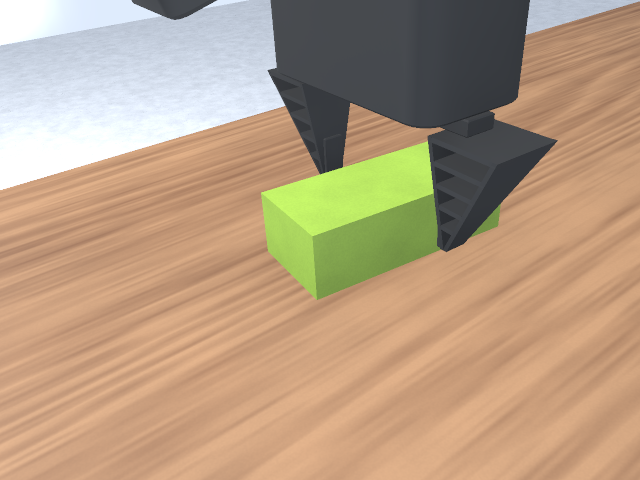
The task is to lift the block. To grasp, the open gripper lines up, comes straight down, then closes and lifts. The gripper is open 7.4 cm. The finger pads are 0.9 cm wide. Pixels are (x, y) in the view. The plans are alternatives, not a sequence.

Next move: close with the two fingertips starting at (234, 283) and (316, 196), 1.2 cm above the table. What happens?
It slips out as the fingers close.

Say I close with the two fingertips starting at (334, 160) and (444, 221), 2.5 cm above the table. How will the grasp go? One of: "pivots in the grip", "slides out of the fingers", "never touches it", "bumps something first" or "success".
success

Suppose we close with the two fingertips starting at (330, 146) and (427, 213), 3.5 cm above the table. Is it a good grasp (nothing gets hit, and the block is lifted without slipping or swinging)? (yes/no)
no

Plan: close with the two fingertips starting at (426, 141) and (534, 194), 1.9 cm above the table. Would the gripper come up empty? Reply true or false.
true

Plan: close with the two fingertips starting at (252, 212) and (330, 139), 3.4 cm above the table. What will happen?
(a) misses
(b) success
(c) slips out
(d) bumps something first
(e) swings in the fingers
a
